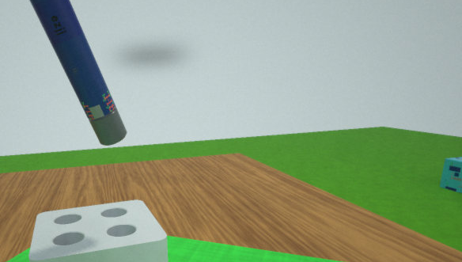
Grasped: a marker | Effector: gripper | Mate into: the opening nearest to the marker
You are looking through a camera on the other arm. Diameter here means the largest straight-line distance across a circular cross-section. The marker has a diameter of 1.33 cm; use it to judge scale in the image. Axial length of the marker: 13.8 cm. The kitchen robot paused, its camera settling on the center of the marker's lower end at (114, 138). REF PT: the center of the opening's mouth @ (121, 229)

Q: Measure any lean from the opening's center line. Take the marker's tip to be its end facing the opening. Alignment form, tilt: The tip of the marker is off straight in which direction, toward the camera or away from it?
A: The tip is off straight by 15° away from the camera.

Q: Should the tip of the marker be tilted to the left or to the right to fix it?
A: The tip should be tilted to the left.

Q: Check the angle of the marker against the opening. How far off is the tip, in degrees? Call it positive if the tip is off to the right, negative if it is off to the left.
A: +19°

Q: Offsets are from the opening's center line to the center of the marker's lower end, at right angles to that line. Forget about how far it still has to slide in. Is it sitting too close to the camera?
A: Yes

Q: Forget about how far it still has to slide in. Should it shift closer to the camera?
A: No
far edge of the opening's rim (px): (120, 224)
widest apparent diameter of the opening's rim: 30 px
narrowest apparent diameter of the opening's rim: 12 px
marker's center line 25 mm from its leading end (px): (90, 87)
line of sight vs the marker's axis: 68°
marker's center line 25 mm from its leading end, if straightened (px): (109, 81)
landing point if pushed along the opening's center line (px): (122, 233)
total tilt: 24°
